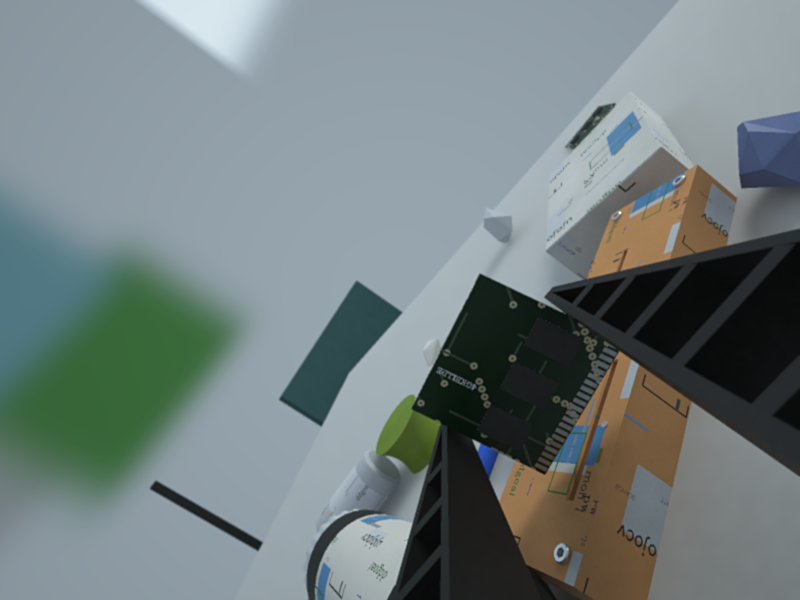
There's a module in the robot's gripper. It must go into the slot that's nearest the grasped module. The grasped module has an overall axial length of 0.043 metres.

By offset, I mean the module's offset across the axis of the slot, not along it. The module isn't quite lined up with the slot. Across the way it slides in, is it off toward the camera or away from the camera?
toward

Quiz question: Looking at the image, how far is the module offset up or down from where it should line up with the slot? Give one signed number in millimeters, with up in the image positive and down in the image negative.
+1.7 mm

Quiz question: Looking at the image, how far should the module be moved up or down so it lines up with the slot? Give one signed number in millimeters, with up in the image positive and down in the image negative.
-1.7 mm

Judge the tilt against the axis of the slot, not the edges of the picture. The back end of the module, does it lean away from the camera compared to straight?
Yes

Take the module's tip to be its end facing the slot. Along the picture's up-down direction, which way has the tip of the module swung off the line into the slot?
Upward

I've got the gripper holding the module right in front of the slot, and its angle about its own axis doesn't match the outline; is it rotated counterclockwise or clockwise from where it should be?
It's rotated 35° clockwise from where it should be.

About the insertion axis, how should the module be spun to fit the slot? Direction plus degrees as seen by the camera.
CCW 35°
